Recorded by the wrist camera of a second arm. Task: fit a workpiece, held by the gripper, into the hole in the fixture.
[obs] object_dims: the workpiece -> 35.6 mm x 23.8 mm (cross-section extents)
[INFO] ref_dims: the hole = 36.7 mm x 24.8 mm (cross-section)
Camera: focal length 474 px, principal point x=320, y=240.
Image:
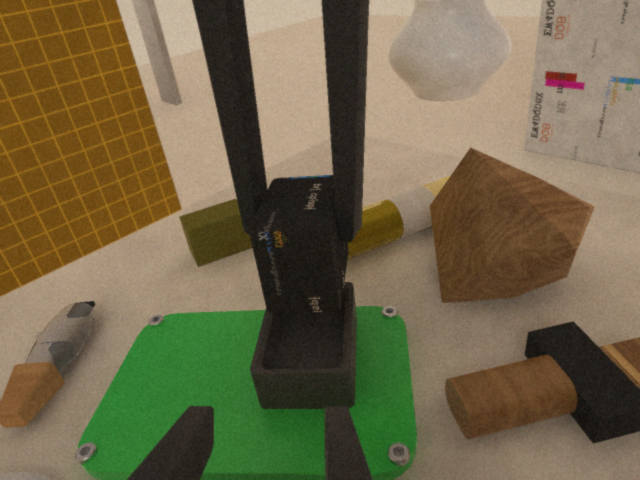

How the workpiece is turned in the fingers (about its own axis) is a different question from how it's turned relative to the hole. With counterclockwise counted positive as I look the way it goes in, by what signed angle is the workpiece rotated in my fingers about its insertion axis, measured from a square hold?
10°

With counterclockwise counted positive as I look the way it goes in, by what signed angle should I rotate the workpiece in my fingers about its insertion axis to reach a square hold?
-10°

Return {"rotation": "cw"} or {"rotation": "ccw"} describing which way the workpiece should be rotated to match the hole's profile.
{"rotation": "ccw"}

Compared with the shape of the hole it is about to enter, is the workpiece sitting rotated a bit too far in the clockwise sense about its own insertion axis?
Yes

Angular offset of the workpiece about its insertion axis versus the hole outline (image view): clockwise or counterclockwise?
clockwise

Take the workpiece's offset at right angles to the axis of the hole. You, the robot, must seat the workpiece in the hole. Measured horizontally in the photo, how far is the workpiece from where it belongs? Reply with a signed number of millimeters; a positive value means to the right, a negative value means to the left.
+3.9 mm

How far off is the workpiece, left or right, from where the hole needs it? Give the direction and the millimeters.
3.9 mm right

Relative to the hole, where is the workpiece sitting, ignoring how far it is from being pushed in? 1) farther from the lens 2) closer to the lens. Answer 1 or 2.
1

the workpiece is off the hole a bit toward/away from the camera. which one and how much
away, 11.8 mm

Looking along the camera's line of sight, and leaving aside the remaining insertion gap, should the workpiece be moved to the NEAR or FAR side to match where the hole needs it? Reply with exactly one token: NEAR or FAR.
NEAR
